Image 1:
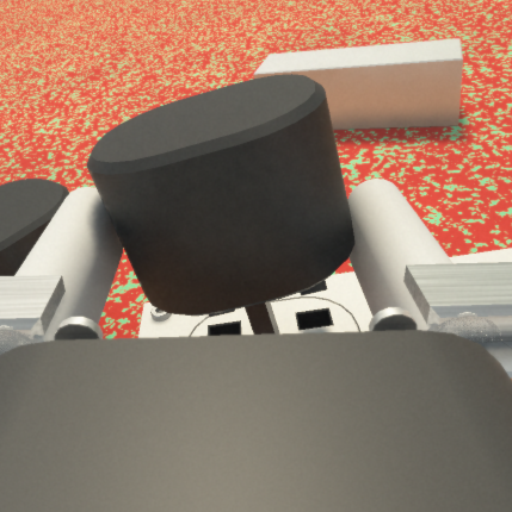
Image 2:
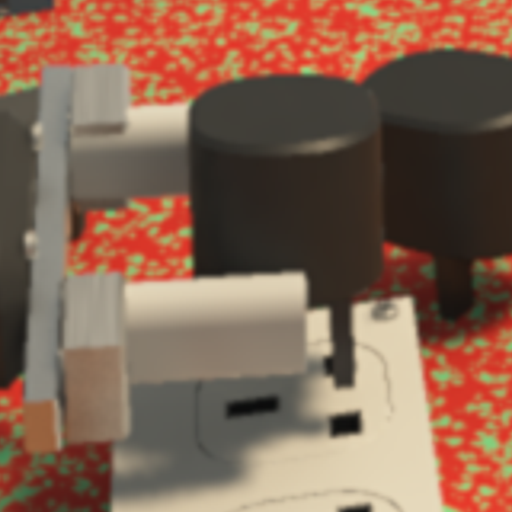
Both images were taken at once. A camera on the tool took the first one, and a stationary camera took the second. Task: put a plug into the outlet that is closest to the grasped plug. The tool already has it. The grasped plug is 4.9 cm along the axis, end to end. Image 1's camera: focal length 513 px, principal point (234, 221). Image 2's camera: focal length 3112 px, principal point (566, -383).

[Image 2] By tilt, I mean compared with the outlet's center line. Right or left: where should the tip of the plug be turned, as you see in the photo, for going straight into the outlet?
right
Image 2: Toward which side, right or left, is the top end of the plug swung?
right
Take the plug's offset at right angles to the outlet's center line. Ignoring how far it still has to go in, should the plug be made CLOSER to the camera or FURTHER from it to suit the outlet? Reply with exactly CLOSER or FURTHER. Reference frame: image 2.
FURTHER
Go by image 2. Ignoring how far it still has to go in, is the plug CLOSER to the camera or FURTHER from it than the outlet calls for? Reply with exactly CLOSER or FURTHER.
CLOSER
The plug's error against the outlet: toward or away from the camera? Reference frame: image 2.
Toward
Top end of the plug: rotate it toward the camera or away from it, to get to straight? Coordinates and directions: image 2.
Toward
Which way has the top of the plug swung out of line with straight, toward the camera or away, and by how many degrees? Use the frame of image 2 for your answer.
Away from the camera, 6°
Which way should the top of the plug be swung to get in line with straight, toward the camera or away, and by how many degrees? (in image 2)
Toward the camera, 6°
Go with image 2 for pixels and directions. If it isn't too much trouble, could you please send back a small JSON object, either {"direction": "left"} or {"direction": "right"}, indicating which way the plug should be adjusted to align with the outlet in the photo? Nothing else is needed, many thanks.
{"direction": "left"}
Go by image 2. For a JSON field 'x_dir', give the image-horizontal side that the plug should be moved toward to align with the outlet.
left
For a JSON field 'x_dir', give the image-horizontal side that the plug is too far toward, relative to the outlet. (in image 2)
right
